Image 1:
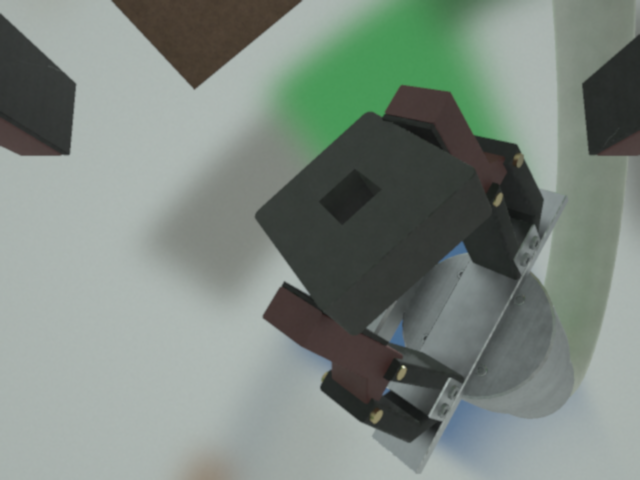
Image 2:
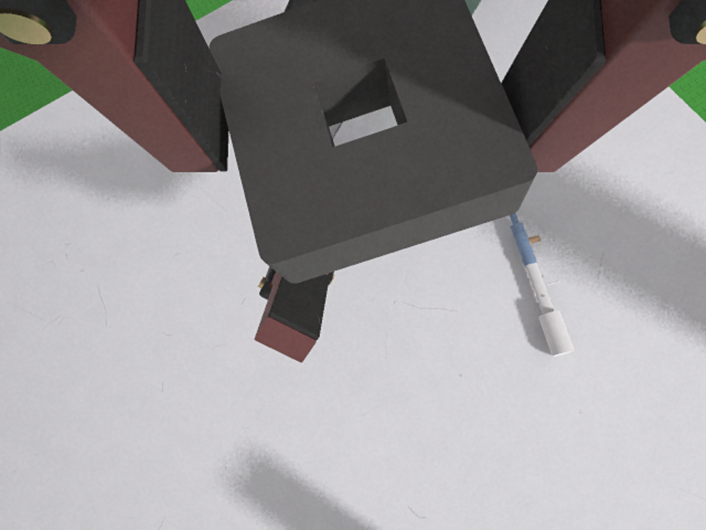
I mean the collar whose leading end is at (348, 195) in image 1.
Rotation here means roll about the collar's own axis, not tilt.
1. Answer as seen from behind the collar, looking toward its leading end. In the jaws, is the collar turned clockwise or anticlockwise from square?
Anticlockwise
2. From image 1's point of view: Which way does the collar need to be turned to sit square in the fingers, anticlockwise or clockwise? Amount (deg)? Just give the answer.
16.1° anticlockwise
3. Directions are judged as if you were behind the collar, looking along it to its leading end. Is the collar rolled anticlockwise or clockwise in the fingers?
Anticlockwise
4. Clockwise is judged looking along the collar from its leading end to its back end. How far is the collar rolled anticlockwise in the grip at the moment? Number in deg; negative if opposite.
-16.1
